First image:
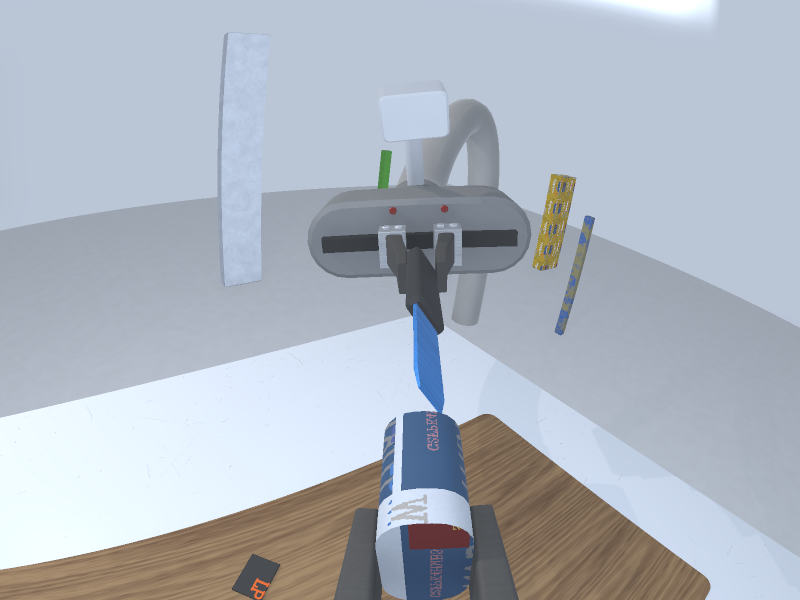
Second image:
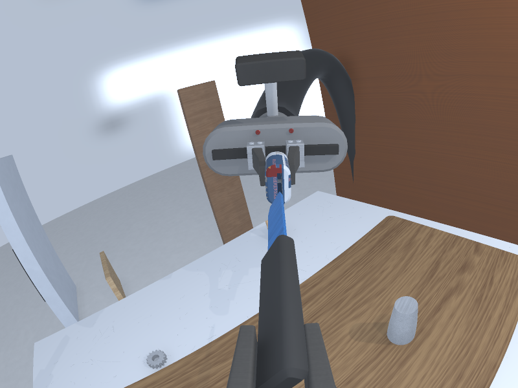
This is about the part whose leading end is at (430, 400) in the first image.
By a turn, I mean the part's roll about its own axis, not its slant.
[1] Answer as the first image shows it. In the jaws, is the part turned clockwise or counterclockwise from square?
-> Counterclockwise
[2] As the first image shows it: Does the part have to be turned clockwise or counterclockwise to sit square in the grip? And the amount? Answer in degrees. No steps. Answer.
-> Clockwise, 31°
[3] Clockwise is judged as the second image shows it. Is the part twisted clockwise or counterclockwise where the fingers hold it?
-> Clockwise
